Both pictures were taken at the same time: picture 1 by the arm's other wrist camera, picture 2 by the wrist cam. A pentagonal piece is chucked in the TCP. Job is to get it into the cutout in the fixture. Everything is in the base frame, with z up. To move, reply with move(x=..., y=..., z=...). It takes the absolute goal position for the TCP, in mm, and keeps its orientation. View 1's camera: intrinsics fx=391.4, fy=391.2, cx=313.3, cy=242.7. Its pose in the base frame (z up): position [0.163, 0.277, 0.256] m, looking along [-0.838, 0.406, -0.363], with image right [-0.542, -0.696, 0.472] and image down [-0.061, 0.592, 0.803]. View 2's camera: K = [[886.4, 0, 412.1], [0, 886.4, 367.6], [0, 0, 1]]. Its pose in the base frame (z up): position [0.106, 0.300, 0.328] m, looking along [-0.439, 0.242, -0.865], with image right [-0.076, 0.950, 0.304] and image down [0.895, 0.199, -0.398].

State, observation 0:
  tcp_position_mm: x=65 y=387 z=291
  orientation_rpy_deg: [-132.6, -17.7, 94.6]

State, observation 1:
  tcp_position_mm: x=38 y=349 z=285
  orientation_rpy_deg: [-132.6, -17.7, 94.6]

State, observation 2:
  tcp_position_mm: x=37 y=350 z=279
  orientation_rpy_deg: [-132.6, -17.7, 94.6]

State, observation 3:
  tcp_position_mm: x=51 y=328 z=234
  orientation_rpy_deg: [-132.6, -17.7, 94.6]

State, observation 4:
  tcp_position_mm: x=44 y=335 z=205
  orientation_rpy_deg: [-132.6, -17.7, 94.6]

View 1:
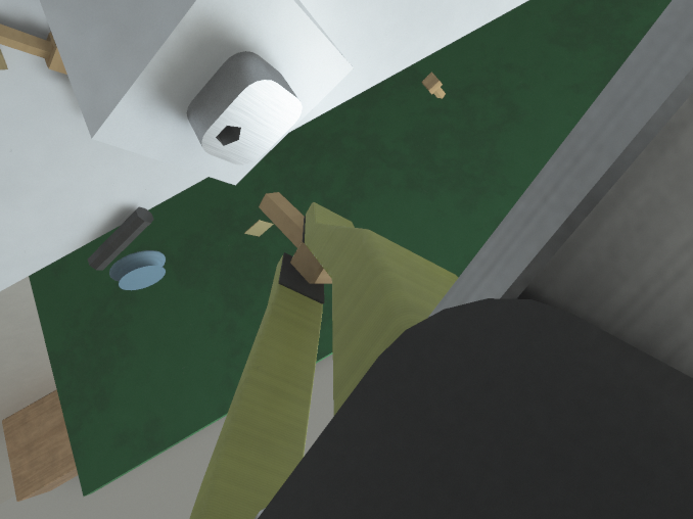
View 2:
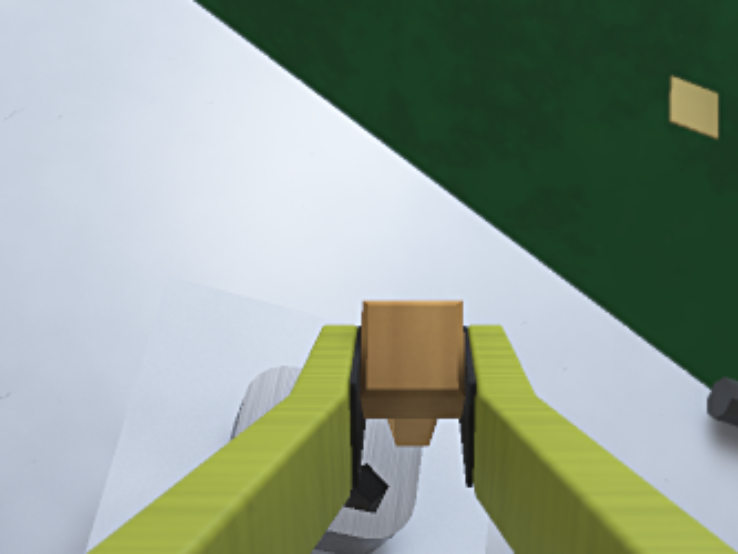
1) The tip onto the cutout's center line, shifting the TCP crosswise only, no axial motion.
move(x=46, y=335, z=205)
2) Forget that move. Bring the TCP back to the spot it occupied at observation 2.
move(x=37, y=350, z=279)
